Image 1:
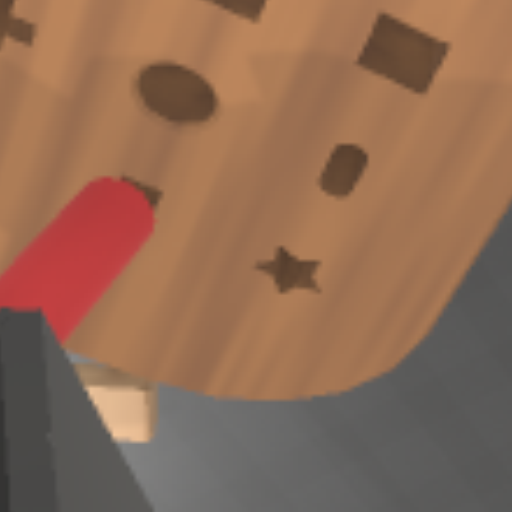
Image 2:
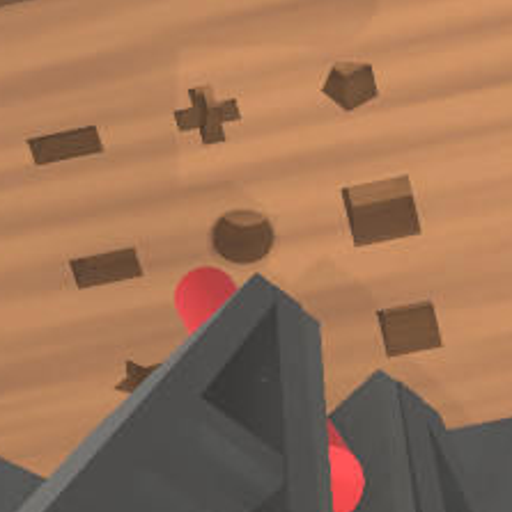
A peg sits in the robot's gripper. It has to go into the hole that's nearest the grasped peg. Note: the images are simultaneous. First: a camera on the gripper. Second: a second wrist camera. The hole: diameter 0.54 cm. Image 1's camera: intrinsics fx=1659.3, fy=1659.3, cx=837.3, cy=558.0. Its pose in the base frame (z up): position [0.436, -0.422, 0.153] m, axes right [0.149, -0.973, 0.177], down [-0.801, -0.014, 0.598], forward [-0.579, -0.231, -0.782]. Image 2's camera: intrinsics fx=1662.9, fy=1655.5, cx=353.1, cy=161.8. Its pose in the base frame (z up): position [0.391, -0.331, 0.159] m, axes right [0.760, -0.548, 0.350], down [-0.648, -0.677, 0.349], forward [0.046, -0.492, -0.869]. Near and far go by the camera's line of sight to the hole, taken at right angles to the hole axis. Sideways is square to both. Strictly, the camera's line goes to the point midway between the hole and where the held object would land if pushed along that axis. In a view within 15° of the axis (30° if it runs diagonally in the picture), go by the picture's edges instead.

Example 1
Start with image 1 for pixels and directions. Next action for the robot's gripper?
Tilt the peg's rear end 10° right and 16° away from the camera, pivoting on its tip. Move the peg 1.0 mm right and 2.6 mm toward the camera. Then guide it straight in.
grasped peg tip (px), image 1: (116, 213)
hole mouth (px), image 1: (175, 98)
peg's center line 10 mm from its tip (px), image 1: (61, 275)
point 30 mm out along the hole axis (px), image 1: (60, 410)
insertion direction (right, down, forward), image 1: [0.00, -0.81, 0.59]
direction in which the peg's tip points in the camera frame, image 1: [0.00, -0.57, 0.82]
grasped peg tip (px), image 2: (205, 296)
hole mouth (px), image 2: (242, 240)
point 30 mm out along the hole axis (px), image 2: (230, 440)
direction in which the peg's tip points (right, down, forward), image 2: [-0.26, -0.21, 0.94]
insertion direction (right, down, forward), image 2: [-0.03, -0.44, 0.90]
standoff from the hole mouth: 10.3 mm
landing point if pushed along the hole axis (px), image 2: (211, 236)
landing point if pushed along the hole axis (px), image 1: (152, 116)
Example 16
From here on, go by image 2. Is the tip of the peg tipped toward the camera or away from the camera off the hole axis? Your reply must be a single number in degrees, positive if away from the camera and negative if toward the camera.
15
